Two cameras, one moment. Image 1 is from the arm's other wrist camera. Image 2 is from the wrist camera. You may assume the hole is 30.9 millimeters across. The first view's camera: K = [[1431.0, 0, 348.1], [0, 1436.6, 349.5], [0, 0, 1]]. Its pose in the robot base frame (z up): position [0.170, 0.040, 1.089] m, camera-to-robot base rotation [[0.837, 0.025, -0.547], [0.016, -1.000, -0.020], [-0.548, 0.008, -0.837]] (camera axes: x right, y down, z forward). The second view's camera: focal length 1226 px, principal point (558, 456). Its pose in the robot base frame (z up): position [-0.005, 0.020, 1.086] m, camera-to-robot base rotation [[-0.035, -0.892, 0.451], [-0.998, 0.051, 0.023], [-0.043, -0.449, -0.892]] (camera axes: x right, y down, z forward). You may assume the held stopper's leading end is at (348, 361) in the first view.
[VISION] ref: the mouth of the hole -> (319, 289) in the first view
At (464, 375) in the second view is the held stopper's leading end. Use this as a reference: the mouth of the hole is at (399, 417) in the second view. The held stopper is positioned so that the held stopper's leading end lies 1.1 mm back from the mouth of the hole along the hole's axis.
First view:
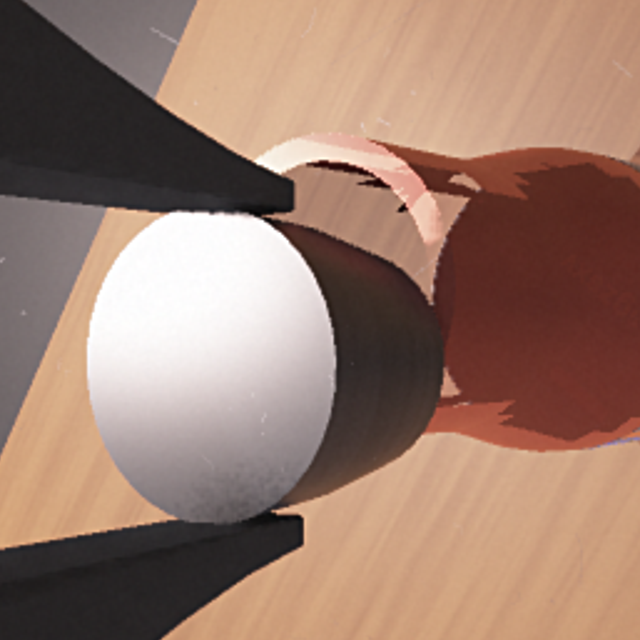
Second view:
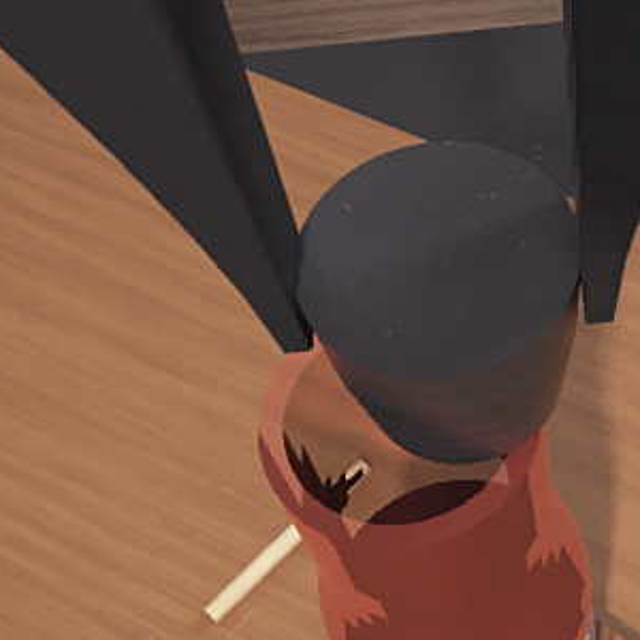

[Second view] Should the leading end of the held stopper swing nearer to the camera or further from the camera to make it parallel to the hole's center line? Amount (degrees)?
0.0 degrees

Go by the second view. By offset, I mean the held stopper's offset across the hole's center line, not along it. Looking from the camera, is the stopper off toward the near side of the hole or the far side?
Far side

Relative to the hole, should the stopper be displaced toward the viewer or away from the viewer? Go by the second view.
Toward the viewer
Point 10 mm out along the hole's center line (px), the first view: (270, 286)
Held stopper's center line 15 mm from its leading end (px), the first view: (273, 363)
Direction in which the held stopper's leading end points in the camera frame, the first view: [0.55, -0.01, 0.84]
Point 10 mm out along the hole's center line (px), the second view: (387, 378)
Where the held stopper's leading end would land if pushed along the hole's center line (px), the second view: (464, 380)
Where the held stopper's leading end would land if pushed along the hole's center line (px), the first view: (353, 361)

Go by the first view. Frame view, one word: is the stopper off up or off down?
down

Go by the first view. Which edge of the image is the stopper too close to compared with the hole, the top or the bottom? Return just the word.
bottom
